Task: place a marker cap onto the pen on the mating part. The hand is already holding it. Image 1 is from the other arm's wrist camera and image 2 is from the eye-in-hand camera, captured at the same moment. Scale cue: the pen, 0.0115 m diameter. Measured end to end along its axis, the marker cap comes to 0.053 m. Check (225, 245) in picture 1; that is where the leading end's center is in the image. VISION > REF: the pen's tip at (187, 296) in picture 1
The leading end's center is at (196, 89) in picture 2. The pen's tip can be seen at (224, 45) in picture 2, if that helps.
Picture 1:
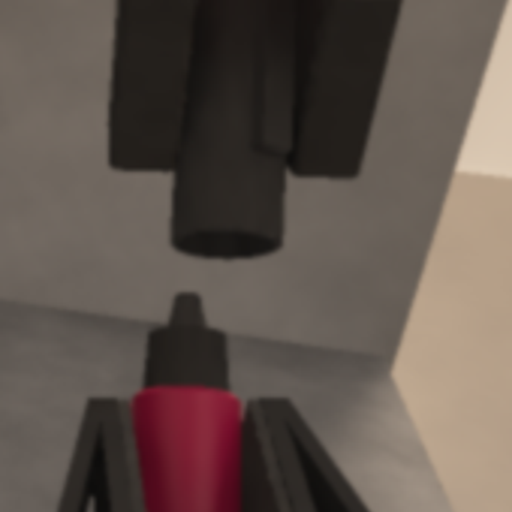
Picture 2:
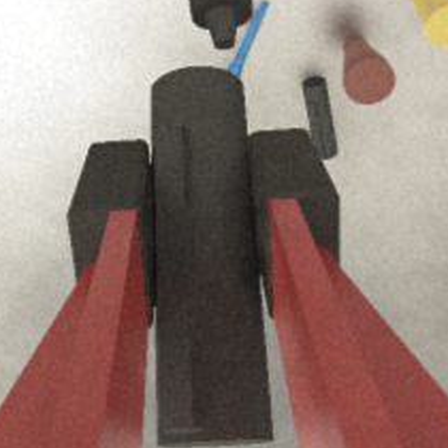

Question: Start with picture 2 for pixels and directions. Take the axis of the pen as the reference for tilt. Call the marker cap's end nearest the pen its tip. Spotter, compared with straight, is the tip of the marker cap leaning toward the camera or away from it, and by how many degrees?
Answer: Away from the camera, 5°

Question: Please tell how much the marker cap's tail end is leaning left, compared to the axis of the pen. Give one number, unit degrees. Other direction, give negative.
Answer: 1
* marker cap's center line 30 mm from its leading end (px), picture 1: (234, 40)
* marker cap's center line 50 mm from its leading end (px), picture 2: (214, 420)
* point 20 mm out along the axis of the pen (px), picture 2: (234, 160)
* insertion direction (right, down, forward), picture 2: [-0.06, -0.94, 0.34]
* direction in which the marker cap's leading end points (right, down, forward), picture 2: [-0.04, -0.90, 0.42]
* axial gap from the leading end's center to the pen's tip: 8 mm
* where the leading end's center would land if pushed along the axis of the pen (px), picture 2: (194, 48)
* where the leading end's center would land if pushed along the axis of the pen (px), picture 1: (224, 298)

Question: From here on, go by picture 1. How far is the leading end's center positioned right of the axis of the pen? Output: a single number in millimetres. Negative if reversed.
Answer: 5

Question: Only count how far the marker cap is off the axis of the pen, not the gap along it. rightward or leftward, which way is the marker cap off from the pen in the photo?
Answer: rightward

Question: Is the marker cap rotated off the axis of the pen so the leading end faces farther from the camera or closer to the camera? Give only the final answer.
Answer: farther

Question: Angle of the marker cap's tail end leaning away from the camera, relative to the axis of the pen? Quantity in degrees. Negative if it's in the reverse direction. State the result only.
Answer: -5
